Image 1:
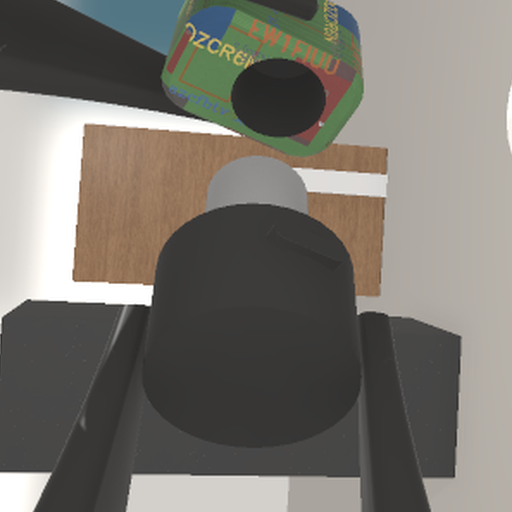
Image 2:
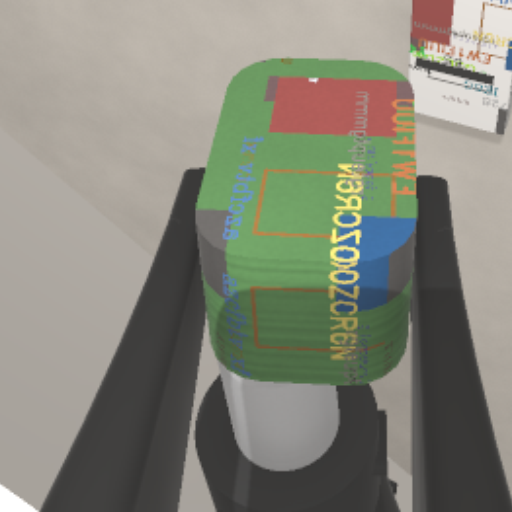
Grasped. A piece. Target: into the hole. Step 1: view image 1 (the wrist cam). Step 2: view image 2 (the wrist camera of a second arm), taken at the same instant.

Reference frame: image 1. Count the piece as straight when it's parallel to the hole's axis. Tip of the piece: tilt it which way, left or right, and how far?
2° to the right
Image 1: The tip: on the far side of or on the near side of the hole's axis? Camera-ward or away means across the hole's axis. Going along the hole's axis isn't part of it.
Far side
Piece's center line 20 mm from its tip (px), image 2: [284, 405]
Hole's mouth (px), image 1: [278, 99]
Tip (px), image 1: [257, 194]
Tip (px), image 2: [273, 340]
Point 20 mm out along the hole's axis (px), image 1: [274, 155]
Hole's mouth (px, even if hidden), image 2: [318, 253]
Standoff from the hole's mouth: 23.4 mm
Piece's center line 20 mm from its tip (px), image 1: [255, 261]
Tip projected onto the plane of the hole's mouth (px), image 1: [263, 126]
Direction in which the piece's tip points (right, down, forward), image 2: [-0.06, -0.82, -0.57]
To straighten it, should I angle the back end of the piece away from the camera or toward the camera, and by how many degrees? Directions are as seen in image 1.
Away from the camera, 3 degrees
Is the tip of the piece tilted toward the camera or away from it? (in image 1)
away
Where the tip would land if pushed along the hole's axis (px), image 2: [267, 248]
